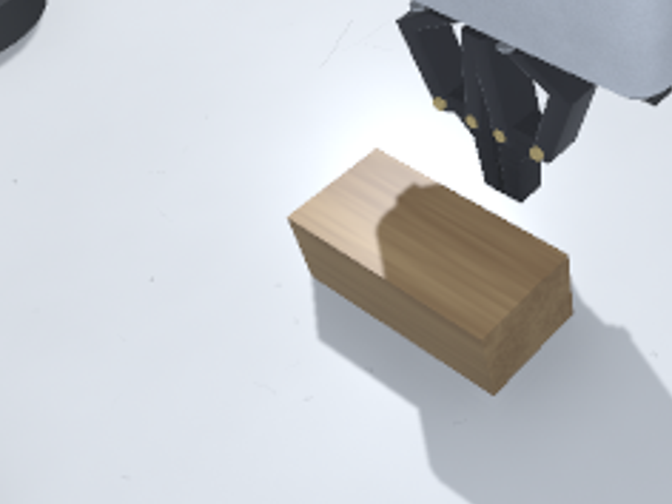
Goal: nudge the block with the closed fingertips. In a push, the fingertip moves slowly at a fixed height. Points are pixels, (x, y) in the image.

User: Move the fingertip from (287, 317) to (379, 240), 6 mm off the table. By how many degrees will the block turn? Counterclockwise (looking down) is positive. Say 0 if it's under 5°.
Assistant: -31
